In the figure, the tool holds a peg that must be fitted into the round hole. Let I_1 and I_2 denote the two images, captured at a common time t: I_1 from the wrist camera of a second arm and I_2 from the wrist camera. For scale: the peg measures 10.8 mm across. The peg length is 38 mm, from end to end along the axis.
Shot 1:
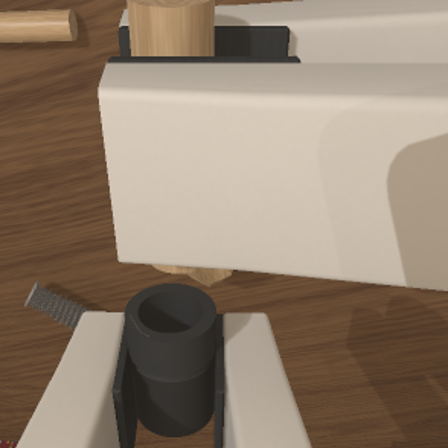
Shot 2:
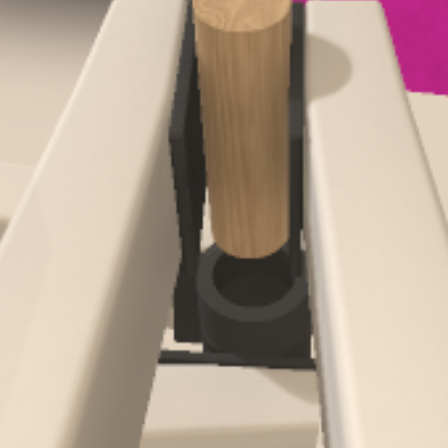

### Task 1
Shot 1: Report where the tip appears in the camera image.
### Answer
[179, 254]

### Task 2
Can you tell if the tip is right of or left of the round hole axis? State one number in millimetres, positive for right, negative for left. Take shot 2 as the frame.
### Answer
0

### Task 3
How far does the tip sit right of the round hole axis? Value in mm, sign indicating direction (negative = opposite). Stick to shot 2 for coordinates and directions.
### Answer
0

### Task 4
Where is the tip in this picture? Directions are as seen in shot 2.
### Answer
[250, 227]

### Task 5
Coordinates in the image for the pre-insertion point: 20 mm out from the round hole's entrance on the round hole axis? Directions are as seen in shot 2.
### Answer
[250, 178]

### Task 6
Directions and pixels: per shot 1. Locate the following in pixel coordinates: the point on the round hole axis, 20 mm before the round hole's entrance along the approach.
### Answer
[165, 215]

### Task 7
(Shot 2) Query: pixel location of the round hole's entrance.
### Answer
[254, 273]

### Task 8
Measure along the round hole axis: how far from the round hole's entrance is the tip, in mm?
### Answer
13 mm

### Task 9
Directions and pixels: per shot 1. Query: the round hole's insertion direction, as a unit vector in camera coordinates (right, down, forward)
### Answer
[0.00, 0.70, 0.71]

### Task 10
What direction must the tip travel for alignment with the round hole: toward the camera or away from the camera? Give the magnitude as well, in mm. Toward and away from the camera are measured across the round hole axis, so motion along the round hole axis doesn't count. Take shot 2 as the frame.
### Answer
Away, 2 mm

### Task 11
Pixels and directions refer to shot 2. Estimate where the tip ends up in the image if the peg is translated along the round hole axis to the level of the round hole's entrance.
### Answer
[253, 284]

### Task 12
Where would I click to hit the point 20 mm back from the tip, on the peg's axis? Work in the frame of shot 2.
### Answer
[246, 119]

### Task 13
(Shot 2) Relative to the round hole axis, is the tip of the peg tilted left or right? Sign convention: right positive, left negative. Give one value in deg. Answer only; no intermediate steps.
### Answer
0

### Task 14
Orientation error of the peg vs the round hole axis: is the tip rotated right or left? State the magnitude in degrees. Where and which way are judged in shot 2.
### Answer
0°

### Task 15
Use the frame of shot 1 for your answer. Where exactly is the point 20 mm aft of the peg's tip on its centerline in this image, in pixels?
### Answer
[175, 138]

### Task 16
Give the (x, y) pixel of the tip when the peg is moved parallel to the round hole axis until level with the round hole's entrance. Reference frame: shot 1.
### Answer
[180, 311]

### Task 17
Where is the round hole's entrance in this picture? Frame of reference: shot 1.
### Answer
[170, 311]

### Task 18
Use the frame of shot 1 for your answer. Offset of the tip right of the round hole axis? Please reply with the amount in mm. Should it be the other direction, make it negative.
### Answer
2

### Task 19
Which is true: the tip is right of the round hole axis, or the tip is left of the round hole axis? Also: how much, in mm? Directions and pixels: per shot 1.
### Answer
Right, 2 mm
